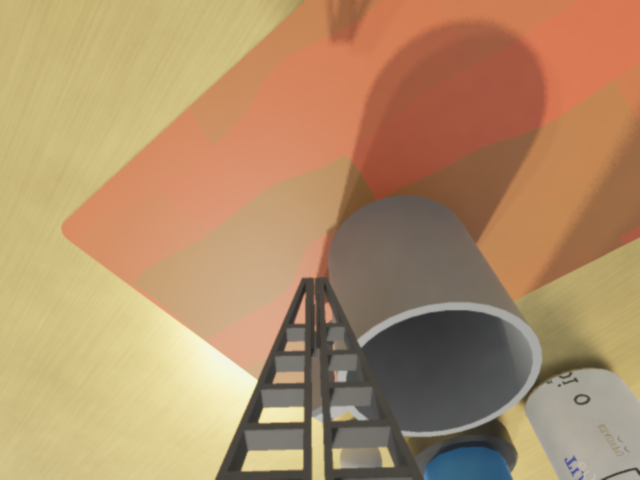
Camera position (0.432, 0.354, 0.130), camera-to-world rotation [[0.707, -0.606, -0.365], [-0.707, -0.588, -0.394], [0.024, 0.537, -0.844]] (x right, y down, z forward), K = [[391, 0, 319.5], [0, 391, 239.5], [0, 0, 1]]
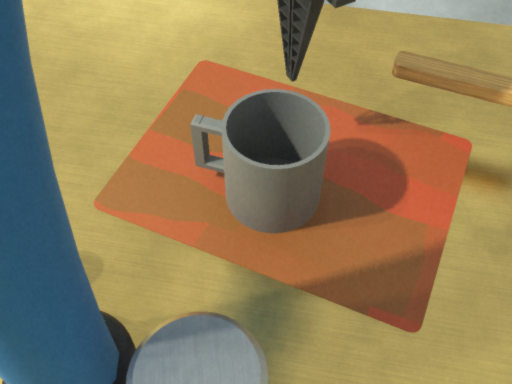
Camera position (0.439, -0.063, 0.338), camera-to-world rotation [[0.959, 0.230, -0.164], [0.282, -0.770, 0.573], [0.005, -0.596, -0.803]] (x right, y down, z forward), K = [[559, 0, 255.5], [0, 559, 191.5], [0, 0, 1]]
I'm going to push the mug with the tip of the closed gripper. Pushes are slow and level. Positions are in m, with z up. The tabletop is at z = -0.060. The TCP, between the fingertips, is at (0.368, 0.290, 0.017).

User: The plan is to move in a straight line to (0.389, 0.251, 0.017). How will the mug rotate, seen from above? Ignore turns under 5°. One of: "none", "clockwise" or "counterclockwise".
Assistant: clockwise

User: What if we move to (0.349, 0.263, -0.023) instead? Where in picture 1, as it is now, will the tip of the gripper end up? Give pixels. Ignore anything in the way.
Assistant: (325, 282)

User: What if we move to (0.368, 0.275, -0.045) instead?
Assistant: (333, 222)

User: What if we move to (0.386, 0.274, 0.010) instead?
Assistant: (376, 266)

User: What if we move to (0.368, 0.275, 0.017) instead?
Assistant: (342, 302)
